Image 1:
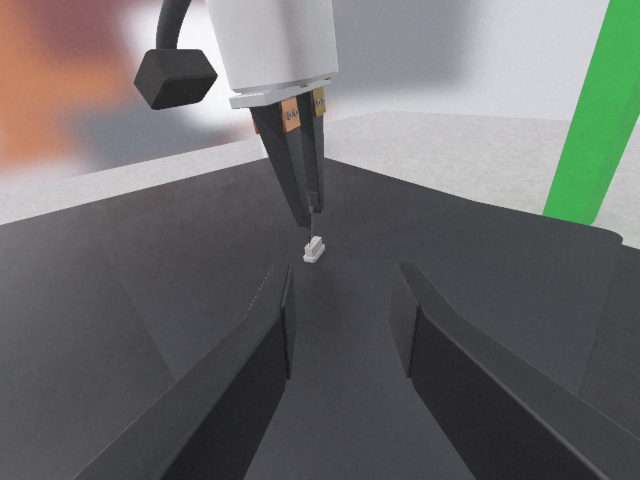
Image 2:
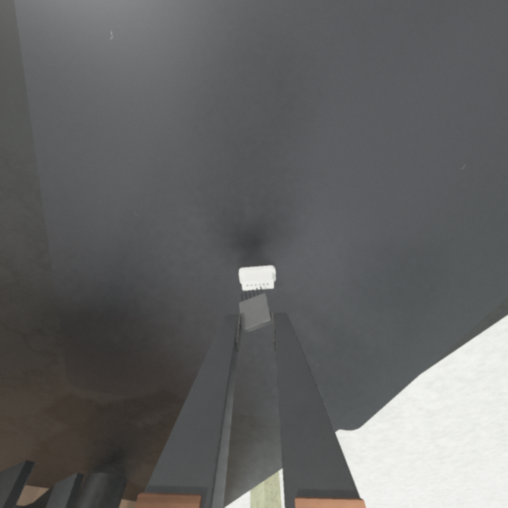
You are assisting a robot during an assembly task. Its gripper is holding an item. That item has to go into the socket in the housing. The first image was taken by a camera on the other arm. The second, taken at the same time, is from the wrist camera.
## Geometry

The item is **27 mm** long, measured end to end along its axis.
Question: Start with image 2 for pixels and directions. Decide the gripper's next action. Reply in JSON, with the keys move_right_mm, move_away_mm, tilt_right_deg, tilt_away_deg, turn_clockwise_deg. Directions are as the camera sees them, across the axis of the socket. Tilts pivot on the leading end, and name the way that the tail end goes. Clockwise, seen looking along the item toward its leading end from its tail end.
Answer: {"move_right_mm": 4.2, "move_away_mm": -0.6, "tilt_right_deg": -7, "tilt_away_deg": -4, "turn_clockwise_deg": 17}

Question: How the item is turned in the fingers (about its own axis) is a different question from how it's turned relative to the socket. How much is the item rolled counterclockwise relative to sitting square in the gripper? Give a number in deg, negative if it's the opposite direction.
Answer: 17
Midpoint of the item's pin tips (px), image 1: (310, 240)
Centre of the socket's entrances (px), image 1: (313, 242)
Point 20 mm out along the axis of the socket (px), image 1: (310, 221)
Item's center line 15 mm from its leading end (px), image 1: (310, 224)
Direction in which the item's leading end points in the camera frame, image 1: [-0.01, 0.90, 0.43]
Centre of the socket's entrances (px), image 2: (257, 285)
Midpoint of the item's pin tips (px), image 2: (251, 290)
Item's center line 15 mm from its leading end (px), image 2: (254, 308)
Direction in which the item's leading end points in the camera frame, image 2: [-0.12, -0.56, 0.82]
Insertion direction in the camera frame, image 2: [0.00, -0.51, 0.86]
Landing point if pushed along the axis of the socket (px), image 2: (251, 285)
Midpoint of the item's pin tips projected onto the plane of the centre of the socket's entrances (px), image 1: (311, 245)

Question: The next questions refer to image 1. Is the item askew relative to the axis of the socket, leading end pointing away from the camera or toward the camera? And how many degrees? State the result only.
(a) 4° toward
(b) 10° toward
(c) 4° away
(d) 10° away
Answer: a

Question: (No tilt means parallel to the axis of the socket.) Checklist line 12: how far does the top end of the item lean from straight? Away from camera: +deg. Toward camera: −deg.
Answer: 4°
